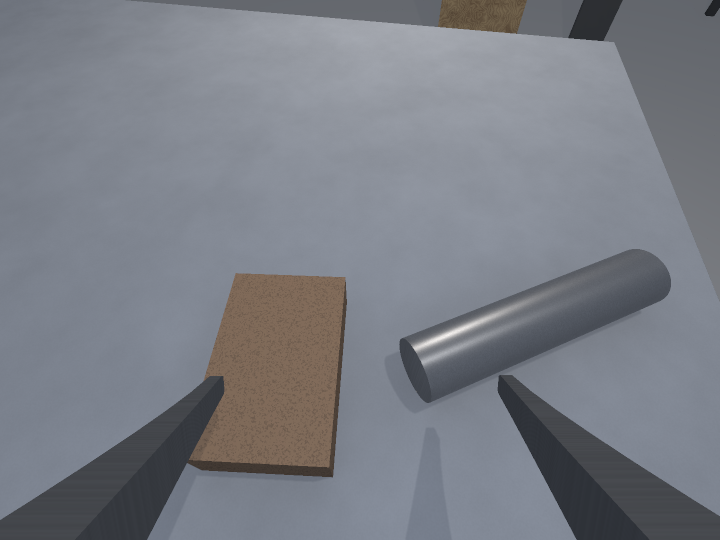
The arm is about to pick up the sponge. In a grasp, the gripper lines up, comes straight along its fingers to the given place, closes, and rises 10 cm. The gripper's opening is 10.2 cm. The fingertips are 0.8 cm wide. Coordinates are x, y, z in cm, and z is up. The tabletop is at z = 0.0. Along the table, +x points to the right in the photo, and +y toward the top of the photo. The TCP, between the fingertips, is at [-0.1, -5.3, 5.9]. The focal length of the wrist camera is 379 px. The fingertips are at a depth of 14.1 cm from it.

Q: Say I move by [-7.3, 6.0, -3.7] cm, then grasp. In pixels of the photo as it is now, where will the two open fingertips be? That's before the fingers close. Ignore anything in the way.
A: [133, 299] and [320, 298]

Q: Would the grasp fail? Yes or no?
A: Yes

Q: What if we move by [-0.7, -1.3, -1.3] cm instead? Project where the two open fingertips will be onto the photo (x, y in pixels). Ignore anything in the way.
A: [208, 429] and [477, 428]

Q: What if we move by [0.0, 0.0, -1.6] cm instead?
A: [235, 396] and [486, 396]

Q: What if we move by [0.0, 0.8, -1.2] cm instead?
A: [236, 374] and [485, 374]
